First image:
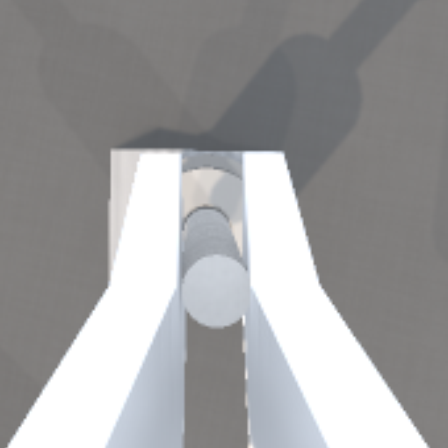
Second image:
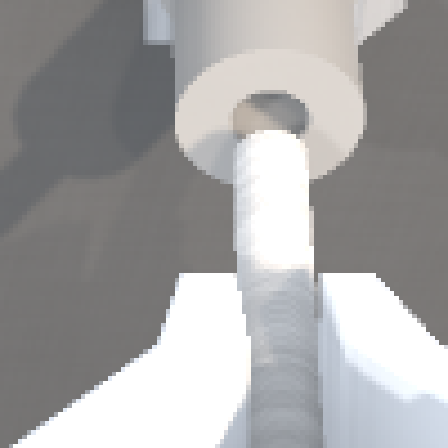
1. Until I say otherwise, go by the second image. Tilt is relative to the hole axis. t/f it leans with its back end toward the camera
true
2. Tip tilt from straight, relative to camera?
2° away from the camera.
